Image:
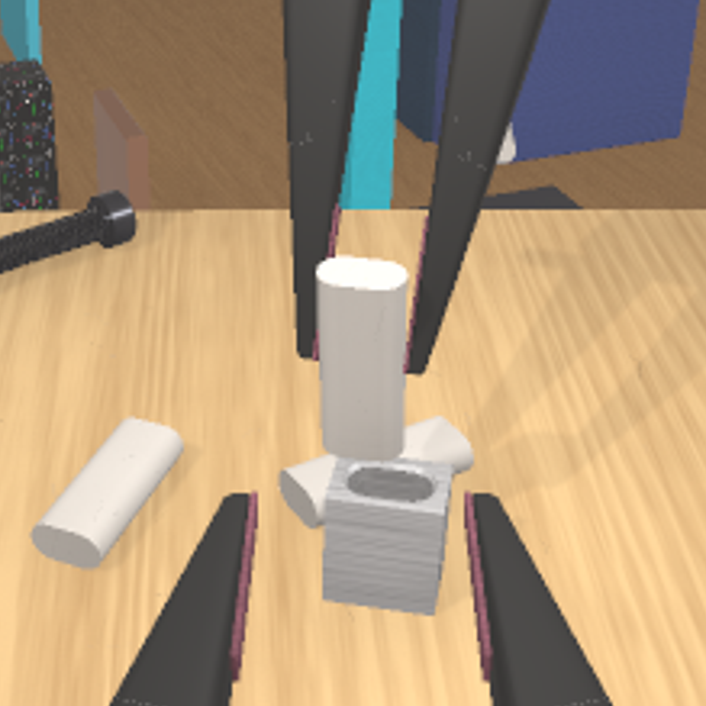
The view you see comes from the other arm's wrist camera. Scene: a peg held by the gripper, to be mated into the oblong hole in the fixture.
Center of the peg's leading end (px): (363, 443)
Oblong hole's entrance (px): (390, 481)
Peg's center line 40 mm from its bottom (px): (362, 301)
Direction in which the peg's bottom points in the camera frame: [0.01, 0.83, 0.56]
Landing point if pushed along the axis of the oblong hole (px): (362, 450)

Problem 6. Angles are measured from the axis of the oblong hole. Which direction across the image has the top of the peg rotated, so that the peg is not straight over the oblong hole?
Left

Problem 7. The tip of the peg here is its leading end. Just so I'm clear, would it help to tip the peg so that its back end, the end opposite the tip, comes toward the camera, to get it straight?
No

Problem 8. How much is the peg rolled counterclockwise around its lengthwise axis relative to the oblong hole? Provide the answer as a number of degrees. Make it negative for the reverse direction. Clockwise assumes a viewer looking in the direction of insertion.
-2

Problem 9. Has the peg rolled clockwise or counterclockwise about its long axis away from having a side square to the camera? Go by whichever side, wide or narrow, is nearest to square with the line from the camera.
Clockwise

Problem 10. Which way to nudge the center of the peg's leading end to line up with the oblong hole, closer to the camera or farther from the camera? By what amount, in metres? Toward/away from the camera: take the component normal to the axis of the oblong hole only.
Closer, 0.0110 m

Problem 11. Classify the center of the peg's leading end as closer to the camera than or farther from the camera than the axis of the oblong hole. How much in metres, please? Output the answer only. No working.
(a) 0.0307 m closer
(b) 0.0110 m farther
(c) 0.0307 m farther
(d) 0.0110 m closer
b
